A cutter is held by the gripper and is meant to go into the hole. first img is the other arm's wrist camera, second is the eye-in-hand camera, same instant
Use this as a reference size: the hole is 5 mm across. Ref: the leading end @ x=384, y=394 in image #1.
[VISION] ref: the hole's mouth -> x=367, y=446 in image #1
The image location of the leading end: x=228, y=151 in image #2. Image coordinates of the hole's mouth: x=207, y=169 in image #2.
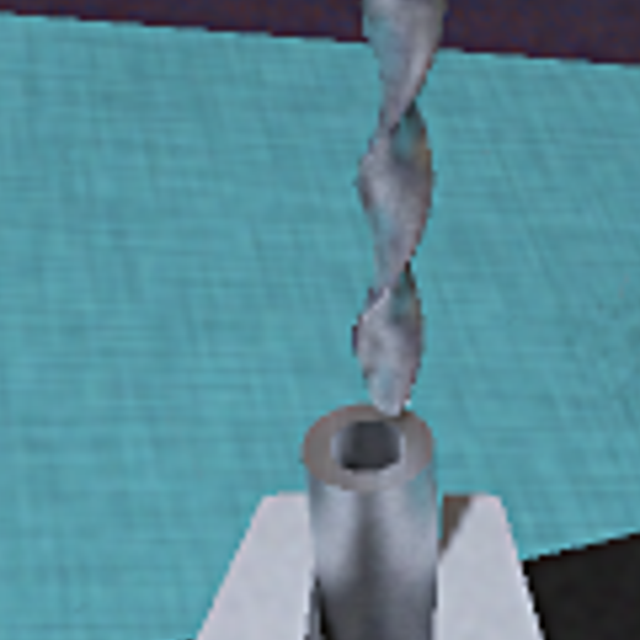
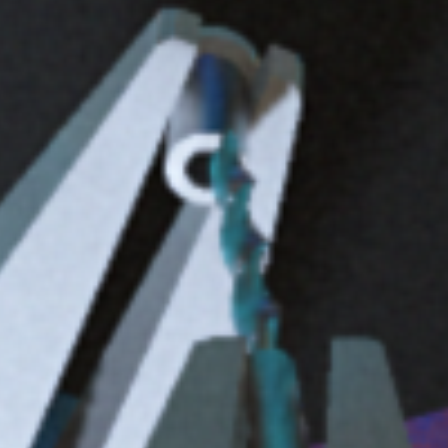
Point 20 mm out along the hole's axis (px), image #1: x=348, y=194
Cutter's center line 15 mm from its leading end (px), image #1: x=393, y=204
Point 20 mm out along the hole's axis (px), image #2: x=203, y=273
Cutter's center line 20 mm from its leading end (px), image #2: x=246, y=254
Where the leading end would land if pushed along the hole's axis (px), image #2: x=228, y=145
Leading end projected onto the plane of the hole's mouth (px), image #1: x=386, y=409

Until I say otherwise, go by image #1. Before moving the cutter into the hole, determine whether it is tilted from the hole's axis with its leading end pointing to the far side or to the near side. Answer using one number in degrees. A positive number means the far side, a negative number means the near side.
-2

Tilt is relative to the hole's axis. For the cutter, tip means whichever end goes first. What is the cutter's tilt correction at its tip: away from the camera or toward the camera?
The tip needs 2° away from the camera.

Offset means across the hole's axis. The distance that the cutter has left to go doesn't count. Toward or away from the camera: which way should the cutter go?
Toward the camera

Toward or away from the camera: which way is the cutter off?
Away from the camera

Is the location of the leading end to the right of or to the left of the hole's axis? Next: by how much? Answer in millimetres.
1.4 mm right

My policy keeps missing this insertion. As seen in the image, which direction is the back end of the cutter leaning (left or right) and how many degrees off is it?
Right, 5 degrees

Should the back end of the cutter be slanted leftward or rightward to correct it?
It should be slanted leftward.

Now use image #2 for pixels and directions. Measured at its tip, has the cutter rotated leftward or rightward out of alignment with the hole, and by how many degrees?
Leftward, 5°

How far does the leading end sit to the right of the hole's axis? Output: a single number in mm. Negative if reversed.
2.2

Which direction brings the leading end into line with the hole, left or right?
Left
